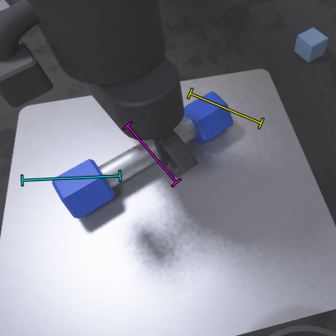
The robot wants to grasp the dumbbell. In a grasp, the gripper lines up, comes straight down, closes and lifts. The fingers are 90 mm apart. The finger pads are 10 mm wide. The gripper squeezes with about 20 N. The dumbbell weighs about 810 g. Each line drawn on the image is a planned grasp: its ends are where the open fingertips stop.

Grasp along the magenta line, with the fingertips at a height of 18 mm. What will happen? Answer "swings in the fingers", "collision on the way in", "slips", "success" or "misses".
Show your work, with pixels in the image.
Open fingertips: (127, 125) and (176, 182)
Way in: clear.
The fingers overlap it by 15 mm from their tips.
Width at the pads: 23 mm
Once gripped, the pads press on it head-on.
Weight: about 810 g
Center of mass: (150, 151), 1 mm horizontally from the middle of where it's gripped
The pads can hold that.
Answer: success
